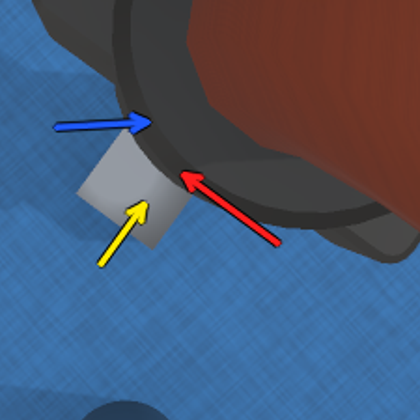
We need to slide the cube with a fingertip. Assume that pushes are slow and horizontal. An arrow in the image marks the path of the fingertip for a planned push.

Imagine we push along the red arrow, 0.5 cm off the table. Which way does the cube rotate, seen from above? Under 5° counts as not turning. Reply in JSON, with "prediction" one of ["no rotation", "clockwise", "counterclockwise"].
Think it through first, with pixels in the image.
The push goes from (277, 243) to (184, 174).
In the image, it goes mostly left.
The center of mass is at (140, 182).
The push's line passes above the center of mass.
Pushing left, above the center of mass, turns it counterclockwise.
Answer: {"prediction": "counterclockwise"}
